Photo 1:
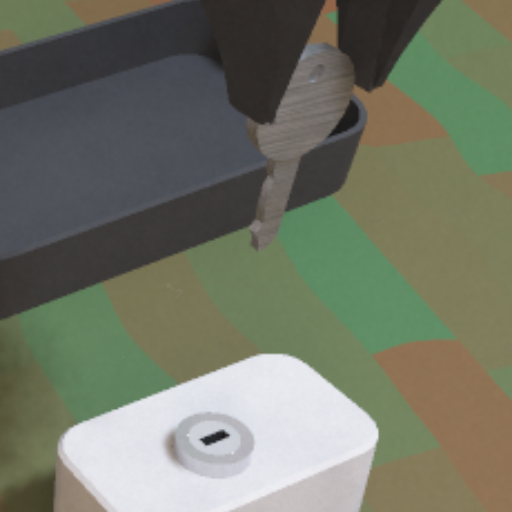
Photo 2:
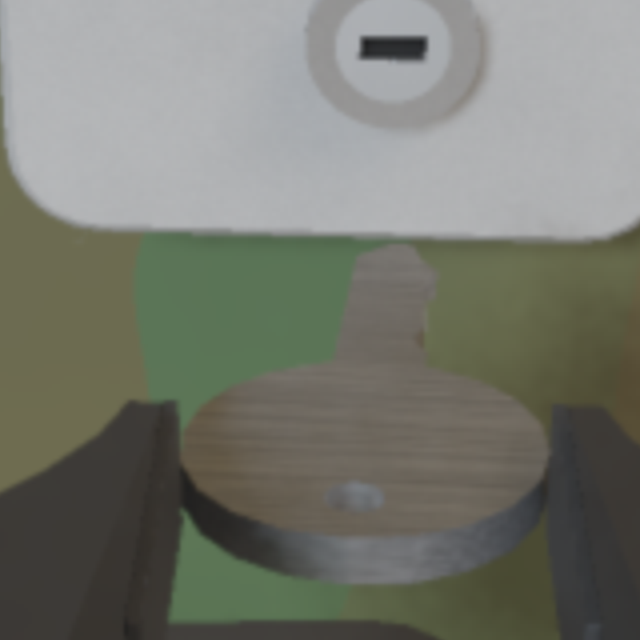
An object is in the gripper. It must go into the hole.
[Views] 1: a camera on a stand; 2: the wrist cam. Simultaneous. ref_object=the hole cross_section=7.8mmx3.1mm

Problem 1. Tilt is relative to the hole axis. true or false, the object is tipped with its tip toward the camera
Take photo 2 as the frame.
false
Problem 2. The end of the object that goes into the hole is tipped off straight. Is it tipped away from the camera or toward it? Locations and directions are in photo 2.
away
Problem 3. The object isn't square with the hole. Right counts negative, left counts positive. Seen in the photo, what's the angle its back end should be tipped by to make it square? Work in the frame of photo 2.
-5°
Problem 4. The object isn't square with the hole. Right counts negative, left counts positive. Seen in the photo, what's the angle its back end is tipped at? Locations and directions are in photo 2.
5°
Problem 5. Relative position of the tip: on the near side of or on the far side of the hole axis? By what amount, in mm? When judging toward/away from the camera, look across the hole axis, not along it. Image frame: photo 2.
Near side, 4.2 mm
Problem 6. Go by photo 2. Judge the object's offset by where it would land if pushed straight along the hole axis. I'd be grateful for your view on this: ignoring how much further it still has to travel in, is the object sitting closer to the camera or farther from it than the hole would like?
closer
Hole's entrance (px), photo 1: x=214, y=437
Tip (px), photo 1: x=257, y=247
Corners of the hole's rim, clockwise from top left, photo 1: x=198, y=439, x=223, y=429, x=230, y=436, x=206, y=446
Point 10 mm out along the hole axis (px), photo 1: x=219, y=408
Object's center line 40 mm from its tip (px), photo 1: x=305, y=89
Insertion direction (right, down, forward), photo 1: [0.02, 0.78, 0.62]
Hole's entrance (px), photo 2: x=393, y=48
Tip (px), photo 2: x=401, y=257
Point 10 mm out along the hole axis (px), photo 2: x=393, y=81
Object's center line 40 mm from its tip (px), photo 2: x=360, y=486
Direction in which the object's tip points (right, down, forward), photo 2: [0.09, -0.39, 0.92]
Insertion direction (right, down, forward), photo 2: [0.01, -0.45, 0.89]
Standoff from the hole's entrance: 61.2 mm
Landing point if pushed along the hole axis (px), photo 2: x=395, y=13
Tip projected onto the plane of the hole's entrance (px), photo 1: x=224, y=447
